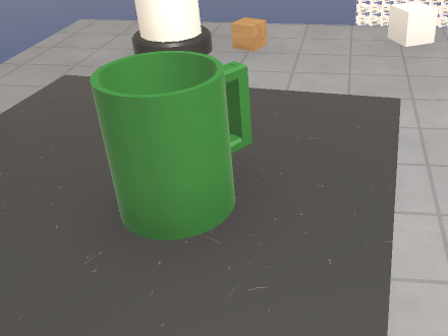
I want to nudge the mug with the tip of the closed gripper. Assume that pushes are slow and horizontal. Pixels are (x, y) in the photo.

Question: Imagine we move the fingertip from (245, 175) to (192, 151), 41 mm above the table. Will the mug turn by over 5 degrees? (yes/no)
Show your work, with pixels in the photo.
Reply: In the photo, it goes mostly left.
The center of mass is at (179, 147).
The push's line passes through the center of mass.
Pushing left, through the center of mass, slides it with almost no turn.
Answer: no
